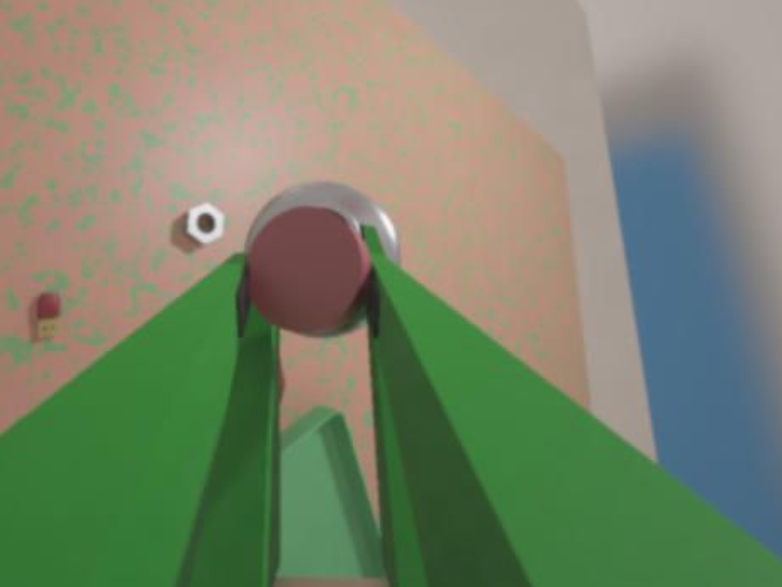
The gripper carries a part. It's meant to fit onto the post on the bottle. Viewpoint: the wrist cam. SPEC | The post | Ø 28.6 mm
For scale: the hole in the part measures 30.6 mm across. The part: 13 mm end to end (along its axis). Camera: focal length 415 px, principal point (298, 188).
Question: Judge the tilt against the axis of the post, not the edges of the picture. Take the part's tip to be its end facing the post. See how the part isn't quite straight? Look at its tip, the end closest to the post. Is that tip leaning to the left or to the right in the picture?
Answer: Right

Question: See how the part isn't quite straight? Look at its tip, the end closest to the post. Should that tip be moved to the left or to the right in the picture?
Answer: Left

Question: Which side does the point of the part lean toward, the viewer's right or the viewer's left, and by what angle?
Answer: The viewer's right, 18°

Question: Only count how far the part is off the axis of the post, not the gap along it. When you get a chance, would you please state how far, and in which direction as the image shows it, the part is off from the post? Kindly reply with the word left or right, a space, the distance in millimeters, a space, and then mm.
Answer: left 1 mm

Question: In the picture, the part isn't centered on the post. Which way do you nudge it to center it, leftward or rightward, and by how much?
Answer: Rightward, 1 mm

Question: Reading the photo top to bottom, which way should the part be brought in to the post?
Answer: Toward the top

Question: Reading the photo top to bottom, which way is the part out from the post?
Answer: Toward the bottom

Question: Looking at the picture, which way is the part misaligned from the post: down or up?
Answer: Down
